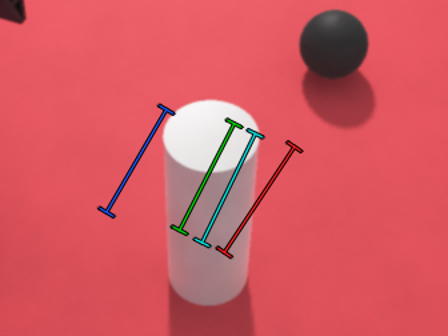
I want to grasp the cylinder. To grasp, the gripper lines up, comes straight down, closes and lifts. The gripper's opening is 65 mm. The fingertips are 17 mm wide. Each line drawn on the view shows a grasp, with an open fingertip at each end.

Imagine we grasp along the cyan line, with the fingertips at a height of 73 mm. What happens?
It's held firmly, and lifts cleanly.
